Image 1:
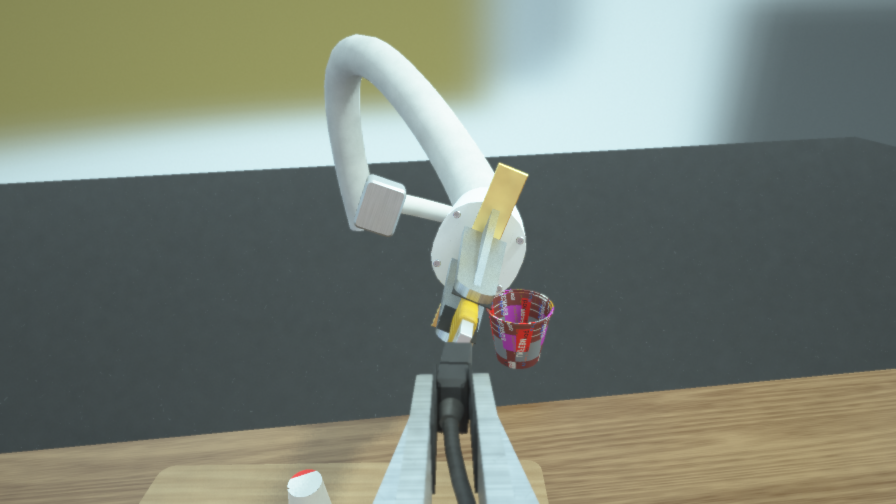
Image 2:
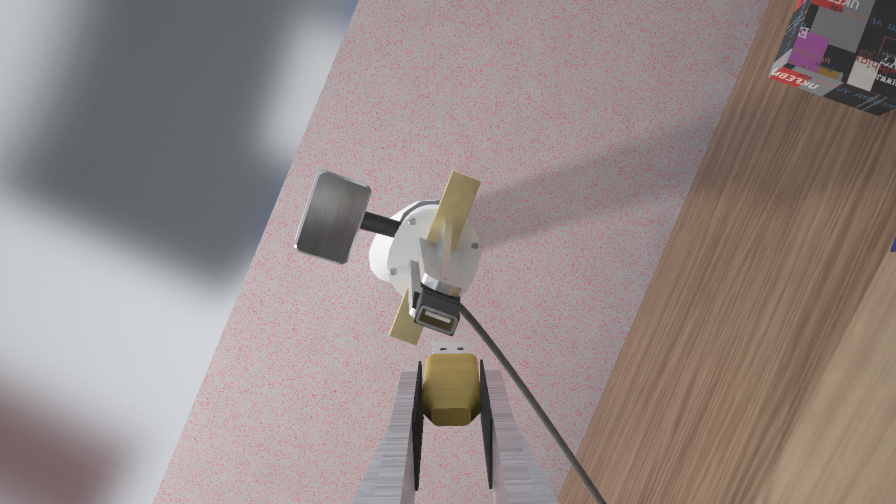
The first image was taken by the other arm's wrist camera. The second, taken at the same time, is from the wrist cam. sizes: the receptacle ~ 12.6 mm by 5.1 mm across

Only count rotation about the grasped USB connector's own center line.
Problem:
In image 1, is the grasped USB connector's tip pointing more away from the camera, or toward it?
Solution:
toward
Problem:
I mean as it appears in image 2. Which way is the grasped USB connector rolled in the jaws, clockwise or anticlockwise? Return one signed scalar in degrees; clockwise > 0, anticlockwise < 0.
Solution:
0
